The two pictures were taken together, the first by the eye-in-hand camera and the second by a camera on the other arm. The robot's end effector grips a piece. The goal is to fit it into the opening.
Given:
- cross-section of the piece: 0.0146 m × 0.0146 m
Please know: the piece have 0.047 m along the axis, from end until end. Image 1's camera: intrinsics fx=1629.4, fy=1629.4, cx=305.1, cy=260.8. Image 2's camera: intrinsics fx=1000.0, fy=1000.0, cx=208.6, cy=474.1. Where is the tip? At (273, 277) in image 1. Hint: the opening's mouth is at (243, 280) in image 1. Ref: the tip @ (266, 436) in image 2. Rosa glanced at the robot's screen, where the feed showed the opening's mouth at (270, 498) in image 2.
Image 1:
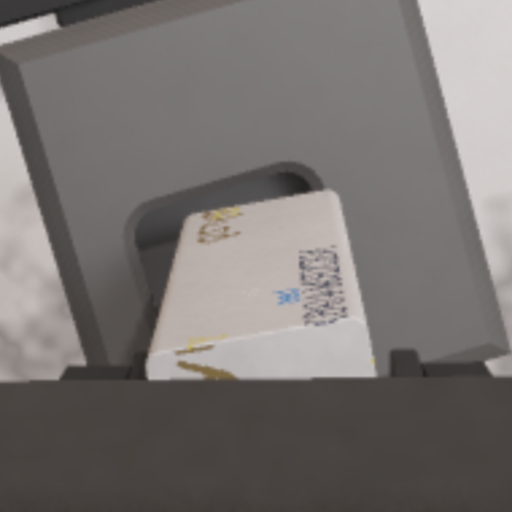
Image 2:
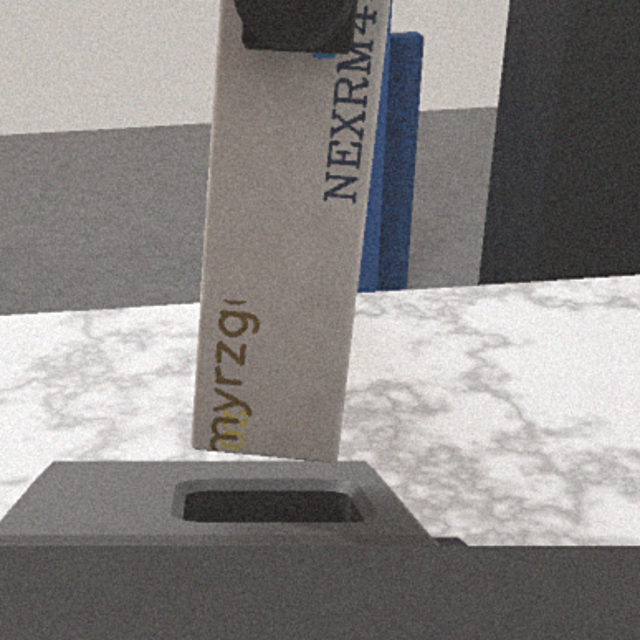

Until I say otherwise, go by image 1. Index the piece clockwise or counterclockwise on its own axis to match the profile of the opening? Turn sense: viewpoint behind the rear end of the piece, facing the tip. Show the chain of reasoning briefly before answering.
Across its tip, its midline runs from (196, 291) to (350, 263)
Matched to the opening, that would run from (198, 298) to (349, 256)
So it's rolled about 5° clockwise
So: Counterclockwise
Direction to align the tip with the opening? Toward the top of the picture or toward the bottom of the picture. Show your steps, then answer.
Tip at (273, 277), opening at (243, 280)
Gap along the axis ≈ 6.1 mm
Pushed straight in, it lands at (267, 269)
Its miss has a component of 10.9 px toward the top of the picture
Scale that way ≈ 10.2 px/mm
Offset = 10.9 / 10.2 = 1.1 mm
So: Down
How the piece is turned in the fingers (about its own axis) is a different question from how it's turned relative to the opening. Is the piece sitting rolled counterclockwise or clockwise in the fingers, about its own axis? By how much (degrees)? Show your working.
Across its tip, its midline runs from (196, 291) to (350, 263)
Square in the fingers, that would run from (195, 278) to (351, 276)
So it's rolled about 10° counterclockwise
So: 10° counterclockwise
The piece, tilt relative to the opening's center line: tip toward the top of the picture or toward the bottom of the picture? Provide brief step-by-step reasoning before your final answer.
Tip at (273, 277)
30 mm back along its center line: (274, 368)
If it were straight, that would be at (313, 329)
The difference has a component of 38.7 px toward the bottom of the picture
At about 13.07 px/mm, that's 38.7 / 13.07 = 3.0 mm
Its rear end leans asin(3.0 / 30) = 6° that way, so its tip points toward the top of the picture
So: Up
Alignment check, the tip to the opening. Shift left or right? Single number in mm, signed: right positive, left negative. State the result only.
-2.3
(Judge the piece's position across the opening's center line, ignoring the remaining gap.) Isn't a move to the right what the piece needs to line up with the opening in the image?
No
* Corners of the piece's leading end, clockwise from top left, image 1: (181, 215), (337, 187), (363, 337), (211, 365)
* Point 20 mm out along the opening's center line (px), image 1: (262, 311)
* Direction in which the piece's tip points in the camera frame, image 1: [-0.02, -0.22, 0.98]
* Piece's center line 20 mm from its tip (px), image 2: (283, 241)
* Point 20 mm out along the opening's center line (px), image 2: (273, 302)
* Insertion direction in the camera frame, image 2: [0.00, 0.98, 0.20]
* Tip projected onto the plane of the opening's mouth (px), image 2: (265, 493)
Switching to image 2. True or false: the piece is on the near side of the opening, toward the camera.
False
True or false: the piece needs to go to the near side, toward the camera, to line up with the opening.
True
